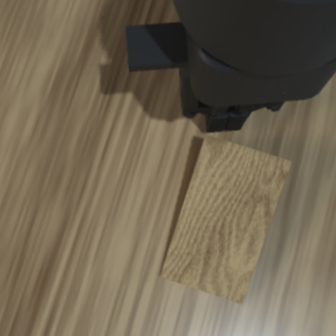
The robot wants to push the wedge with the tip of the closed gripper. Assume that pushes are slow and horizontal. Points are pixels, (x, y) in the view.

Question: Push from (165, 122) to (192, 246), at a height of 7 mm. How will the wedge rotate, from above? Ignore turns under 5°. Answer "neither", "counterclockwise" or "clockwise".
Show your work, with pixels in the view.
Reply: In the view, it goes mostly down.
The center of mass is at (228, 203).
The push's line passes left of the center of mass.
Pushing down, left of the center of mass, turns it counterclockwise.
Answer: counterclockwise
